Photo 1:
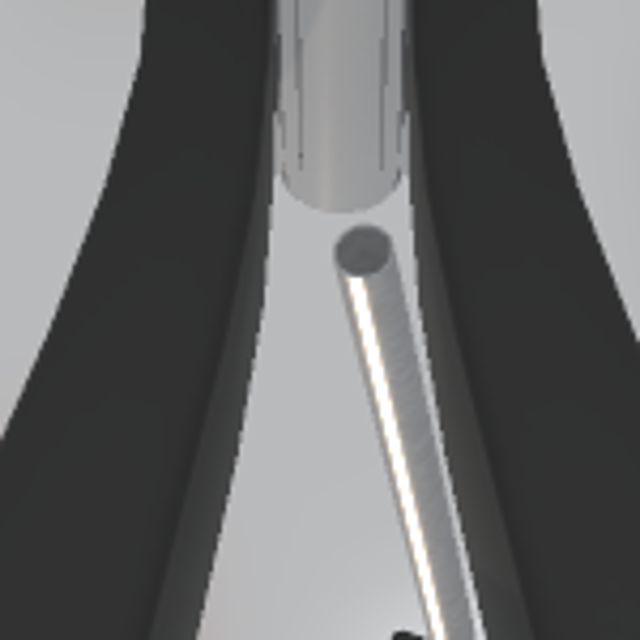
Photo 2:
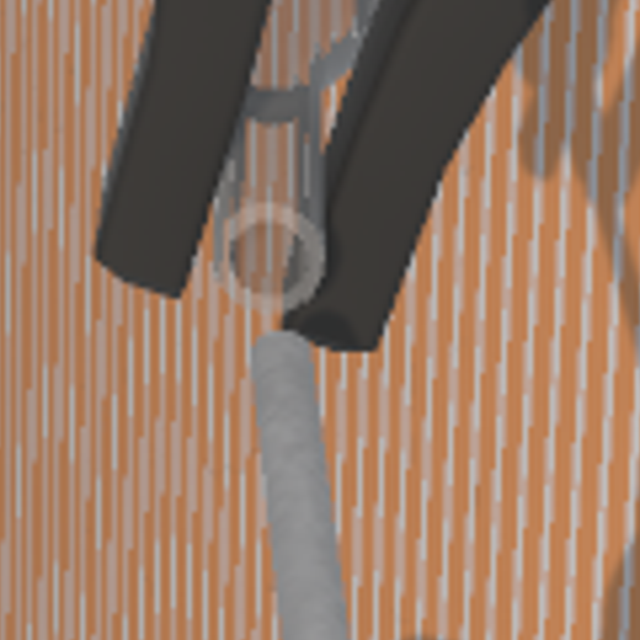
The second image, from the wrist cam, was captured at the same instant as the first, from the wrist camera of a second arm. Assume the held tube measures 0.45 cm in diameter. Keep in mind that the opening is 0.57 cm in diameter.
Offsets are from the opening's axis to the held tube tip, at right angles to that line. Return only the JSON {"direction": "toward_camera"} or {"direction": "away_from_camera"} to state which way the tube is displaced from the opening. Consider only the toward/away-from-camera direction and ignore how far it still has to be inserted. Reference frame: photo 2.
{"direction": "away_from_camera"}
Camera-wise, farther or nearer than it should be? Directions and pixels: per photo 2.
Farther
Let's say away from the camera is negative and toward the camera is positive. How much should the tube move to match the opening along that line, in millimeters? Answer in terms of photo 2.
+2 mm
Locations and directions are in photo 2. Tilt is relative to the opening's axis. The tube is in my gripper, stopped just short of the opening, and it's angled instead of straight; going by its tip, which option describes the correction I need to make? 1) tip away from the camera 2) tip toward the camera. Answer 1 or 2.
1
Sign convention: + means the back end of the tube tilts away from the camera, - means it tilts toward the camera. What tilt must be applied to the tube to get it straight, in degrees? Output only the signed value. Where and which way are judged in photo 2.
-9
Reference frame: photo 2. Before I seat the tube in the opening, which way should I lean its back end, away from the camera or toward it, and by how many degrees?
Toward the camera, by 9 degrees.
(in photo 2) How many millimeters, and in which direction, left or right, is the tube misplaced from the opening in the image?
1 mm, right
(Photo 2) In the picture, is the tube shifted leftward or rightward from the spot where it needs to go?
It's shifted rightward.
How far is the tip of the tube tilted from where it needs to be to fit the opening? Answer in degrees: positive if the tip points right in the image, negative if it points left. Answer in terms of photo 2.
-5°
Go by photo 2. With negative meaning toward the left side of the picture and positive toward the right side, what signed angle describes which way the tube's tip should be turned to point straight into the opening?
+5°
